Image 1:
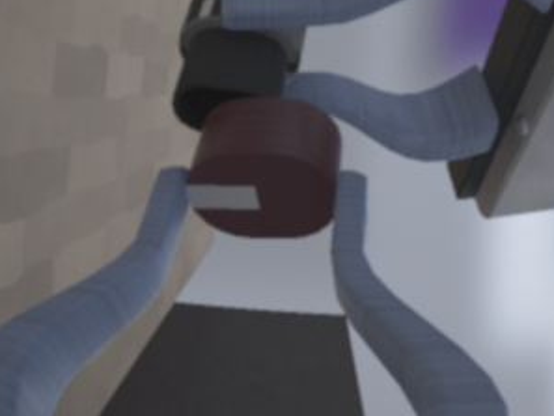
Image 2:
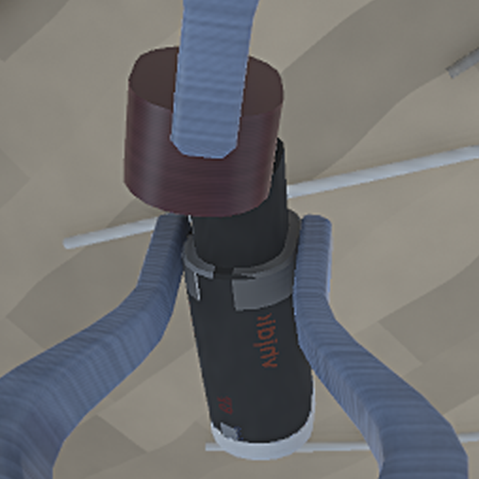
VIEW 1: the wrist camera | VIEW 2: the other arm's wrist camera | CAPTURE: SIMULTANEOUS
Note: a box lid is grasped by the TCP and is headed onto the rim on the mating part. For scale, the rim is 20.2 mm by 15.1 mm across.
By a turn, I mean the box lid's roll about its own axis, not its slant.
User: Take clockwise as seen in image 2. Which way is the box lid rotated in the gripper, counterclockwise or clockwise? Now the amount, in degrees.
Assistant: Counterclockwise, 2°
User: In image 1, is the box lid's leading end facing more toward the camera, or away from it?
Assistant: Away
